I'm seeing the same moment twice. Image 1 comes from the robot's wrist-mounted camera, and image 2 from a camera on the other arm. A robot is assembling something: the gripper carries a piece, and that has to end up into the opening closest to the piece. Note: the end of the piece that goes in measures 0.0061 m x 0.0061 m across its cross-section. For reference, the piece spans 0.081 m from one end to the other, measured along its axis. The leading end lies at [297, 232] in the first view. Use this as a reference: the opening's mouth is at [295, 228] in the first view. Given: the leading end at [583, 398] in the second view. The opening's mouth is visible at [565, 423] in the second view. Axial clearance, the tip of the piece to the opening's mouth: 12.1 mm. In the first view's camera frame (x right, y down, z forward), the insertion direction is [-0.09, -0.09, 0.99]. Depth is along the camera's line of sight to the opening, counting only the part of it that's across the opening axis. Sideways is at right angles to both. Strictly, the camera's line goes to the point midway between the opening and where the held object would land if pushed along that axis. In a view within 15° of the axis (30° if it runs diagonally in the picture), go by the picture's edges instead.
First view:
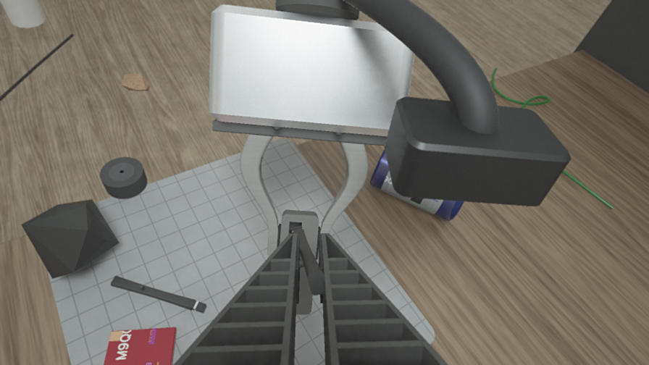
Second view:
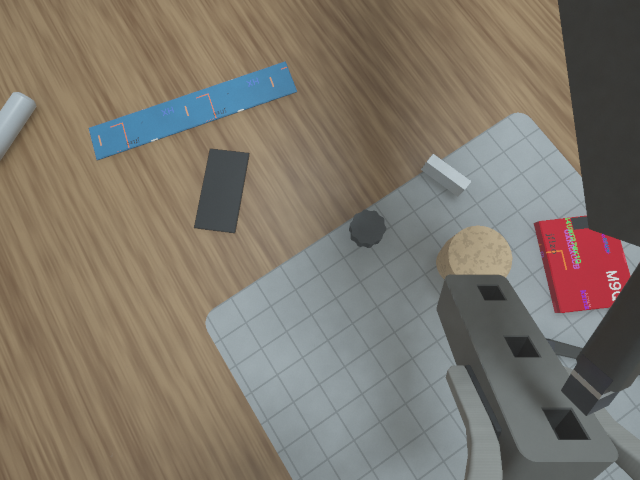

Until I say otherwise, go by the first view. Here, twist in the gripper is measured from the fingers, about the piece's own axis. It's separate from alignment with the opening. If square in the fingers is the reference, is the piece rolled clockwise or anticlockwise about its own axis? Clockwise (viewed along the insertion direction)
Anticlockwise
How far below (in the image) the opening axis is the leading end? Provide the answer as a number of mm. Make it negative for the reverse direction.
0
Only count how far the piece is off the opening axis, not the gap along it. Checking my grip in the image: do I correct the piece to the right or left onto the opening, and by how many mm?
Left, 1 mm
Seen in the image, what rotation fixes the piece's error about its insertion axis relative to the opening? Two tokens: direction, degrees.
clockwise 19.2
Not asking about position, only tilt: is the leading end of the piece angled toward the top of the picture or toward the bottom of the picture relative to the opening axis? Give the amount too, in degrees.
0.4° up
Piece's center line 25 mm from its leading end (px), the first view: [302, 243]
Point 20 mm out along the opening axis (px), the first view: [295, 236]
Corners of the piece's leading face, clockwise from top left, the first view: [291, 228], [301, 225], [304, 235], [294, 238]
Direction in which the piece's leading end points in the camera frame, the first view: [-0.17, -0.09, 0.98]
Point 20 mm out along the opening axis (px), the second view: [606, 374]
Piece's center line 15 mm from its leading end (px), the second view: [612, 356]
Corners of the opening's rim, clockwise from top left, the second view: [543, 408], [571, 408], [589, 438], [558, 438]
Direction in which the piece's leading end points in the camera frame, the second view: [0.08, 0.81, 0.59]
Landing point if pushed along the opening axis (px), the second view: [560, 425]
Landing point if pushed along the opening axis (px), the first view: [297, 227]
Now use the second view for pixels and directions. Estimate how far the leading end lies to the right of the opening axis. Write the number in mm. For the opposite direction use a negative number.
0
